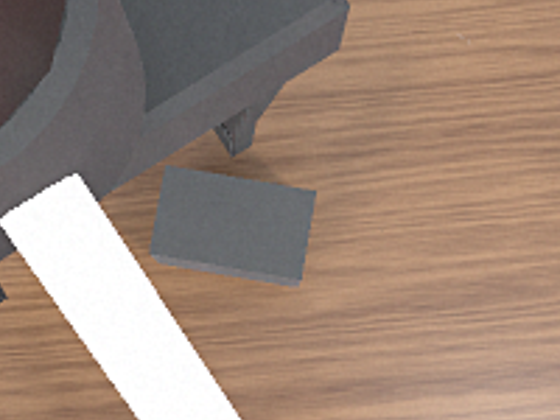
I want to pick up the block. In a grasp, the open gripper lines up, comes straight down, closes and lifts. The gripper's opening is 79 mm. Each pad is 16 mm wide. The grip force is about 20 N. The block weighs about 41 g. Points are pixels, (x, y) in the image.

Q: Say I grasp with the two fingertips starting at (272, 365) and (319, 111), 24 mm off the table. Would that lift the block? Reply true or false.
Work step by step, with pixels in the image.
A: Way in: clear.
The fingers overlap it by 13 mm from their tips.
Width at the pads: 26 mm
Once gripped, the pads press on it head-on.
Weight: about 41 g
Center of mass: (234, 229), 19 mm horizontally from the middle of where it's gripped
The pads can hold that.
Answer: true
